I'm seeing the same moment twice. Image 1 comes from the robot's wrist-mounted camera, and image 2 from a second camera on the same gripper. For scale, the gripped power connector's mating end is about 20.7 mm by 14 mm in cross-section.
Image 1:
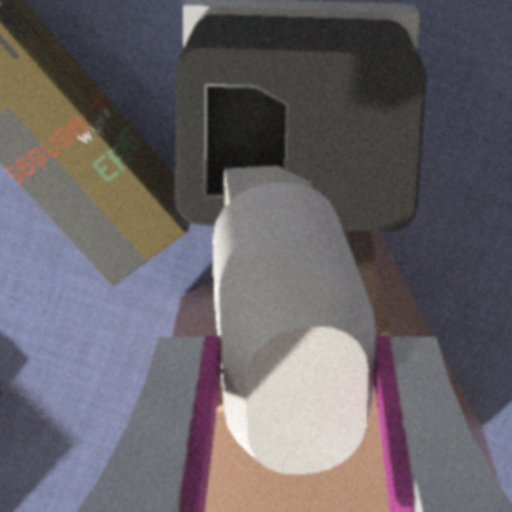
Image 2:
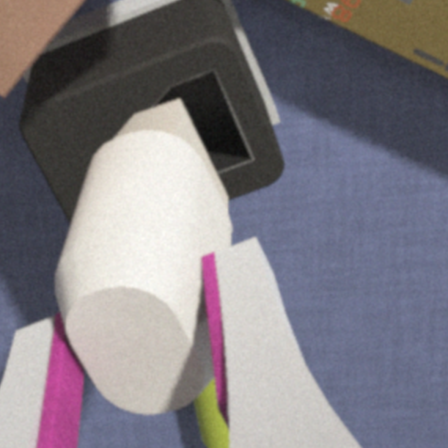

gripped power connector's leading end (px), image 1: (268, 223)
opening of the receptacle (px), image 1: (246, 142)
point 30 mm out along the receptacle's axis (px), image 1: (235, 215)
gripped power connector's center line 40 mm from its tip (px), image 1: (303, 386)
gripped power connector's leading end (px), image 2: (167, 160)
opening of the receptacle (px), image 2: (198, 129)
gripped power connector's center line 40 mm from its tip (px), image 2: (138, 335)
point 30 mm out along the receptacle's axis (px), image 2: (215, 225)
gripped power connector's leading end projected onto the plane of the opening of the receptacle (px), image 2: (162, 108)
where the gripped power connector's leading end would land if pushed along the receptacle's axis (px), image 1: (271, 179)
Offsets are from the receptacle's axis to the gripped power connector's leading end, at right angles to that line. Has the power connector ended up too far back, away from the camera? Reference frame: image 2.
No
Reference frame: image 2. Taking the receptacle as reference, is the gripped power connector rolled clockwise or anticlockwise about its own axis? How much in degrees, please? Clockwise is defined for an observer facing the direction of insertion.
anticlockwise, 2°
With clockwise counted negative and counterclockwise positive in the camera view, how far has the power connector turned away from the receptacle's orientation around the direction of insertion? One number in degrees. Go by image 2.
+2°
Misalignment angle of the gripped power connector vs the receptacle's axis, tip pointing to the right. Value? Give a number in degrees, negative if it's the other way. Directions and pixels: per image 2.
8
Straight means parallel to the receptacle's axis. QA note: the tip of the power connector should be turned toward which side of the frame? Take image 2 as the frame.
Left
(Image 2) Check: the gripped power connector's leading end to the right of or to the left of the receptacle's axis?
left
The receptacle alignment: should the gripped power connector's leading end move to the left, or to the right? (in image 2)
right
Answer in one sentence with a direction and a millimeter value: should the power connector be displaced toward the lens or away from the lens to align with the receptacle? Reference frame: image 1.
It should be displaced 6.7 mm toward the lens.
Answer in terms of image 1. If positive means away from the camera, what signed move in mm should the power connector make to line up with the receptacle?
-6.7 mm
